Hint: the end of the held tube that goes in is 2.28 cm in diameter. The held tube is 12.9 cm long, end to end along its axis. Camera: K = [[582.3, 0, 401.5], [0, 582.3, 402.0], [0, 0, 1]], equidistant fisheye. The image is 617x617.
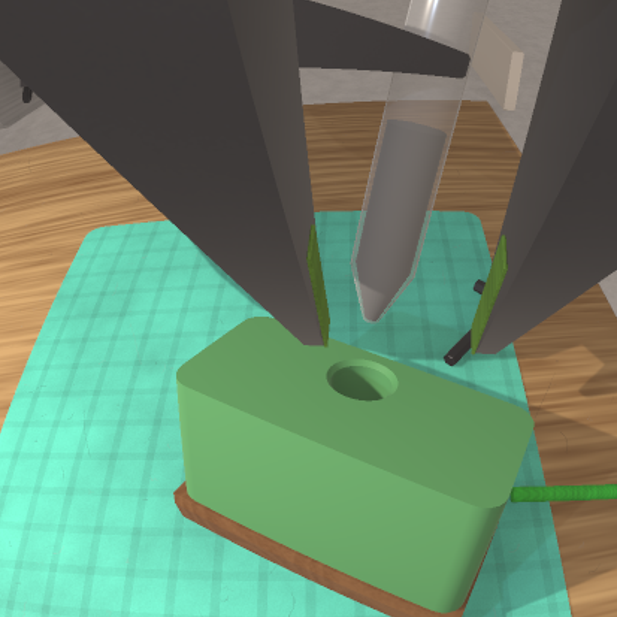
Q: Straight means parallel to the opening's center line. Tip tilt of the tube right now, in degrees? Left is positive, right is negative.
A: +3°

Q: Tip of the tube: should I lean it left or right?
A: Right.

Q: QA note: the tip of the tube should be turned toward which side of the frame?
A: Right
